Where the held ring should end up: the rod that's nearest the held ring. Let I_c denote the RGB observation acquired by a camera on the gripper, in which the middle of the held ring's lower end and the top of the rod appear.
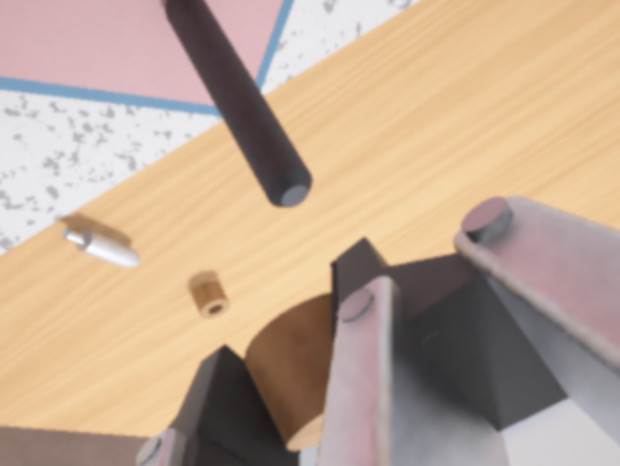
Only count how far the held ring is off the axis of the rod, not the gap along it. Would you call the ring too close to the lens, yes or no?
No
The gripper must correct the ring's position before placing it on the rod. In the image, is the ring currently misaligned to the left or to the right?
To the left
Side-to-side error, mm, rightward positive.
-10 mm
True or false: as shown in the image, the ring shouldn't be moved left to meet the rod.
True
